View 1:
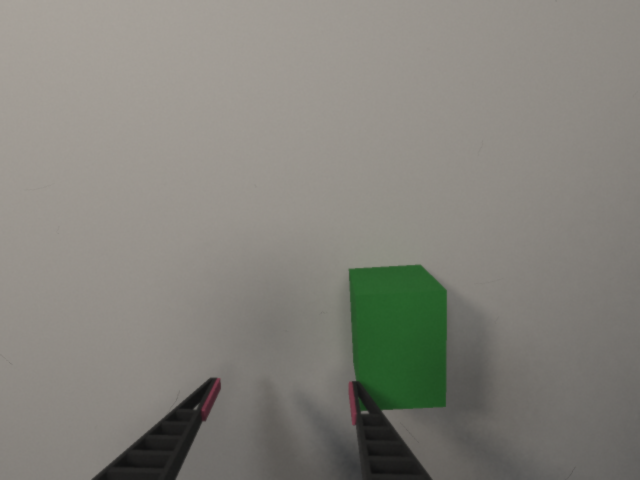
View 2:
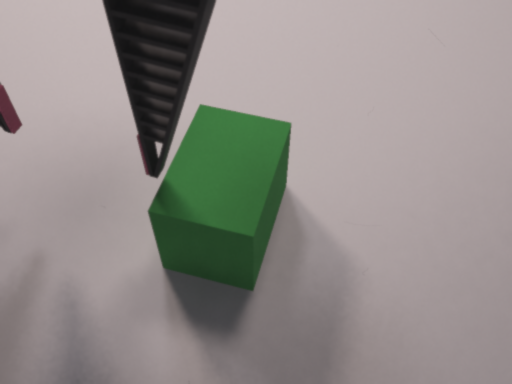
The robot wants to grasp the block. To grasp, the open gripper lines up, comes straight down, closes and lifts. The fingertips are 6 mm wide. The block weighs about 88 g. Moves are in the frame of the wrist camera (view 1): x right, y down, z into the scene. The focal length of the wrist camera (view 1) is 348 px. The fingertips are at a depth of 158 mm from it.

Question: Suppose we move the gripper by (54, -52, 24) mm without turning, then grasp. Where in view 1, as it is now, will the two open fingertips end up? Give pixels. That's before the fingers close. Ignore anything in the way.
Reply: (337, 264) and (448, 267)

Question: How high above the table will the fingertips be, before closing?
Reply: 11 mm

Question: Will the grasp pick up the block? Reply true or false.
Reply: false

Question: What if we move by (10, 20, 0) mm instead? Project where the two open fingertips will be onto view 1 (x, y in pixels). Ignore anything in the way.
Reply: (242, 428) and (369, 431)
